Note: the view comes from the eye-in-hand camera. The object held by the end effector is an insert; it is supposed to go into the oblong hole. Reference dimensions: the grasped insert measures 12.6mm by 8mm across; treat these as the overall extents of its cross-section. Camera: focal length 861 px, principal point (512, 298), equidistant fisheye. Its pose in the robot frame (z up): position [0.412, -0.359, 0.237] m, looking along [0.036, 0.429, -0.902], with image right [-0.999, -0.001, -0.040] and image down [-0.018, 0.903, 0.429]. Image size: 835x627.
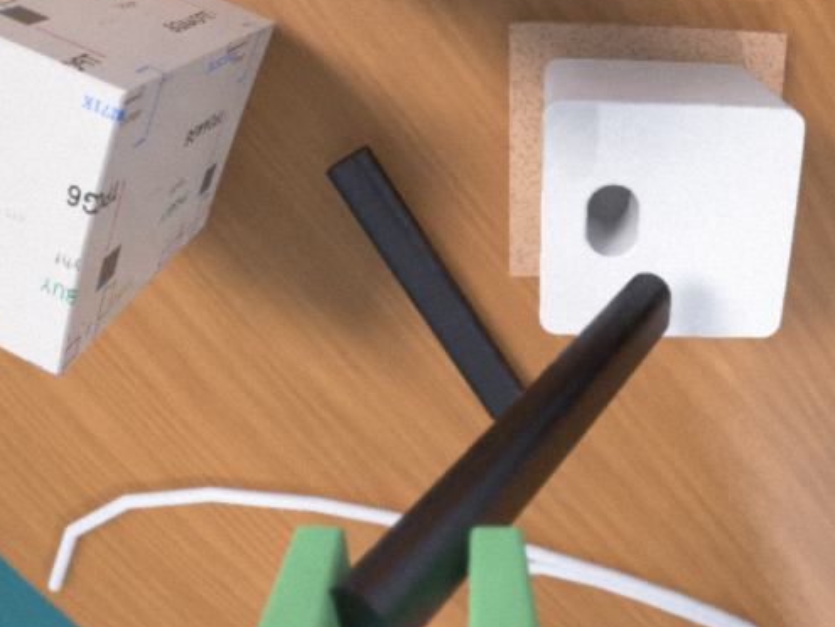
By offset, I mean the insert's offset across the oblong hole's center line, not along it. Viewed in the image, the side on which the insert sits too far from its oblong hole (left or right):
Right
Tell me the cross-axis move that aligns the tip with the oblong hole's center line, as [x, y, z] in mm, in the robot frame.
[5.4, -8.6, 0.0]
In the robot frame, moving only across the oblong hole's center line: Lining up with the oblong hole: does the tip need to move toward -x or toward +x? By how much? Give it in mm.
5.4 mm +x
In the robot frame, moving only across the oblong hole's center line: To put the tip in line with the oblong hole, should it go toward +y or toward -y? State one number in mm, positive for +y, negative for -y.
-8.6
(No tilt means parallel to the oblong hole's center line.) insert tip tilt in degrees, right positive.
27.3
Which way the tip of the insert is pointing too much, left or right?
It points too much to the right.
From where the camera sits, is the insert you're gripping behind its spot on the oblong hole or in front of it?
Behind
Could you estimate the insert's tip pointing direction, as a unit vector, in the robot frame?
[-0.46, -0.06, -0.89]
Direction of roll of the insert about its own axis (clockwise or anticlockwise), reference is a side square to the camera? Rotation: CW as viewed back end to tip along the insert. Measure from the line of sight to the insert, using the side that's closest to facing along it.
anticlockwise
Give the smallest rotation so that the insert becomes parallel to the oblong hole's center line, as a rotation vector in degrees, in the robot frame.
[3, -27, 0]
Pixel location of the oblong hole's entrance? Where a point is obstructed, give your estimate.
(612, 222)
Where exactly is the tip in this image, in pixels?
(648, 305)
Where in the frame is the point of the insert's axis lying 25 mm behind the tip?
(585, 379)
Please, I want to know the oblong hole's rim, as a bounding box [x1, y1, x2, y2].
[586, 185, 639, 257]
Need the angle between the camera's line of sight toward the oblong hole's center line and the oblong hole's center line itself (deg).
20.8
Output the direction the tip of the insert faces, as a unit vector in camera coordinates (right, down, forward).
[0.49, -0.42, 0.76]
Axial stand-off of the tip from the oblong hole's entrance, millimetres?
16.9 mm
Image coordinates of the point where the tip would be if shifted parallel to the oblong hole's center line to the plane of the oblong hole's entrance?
(639, 266)
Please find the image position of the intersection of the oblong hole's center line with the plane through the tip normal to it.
(619, 258)
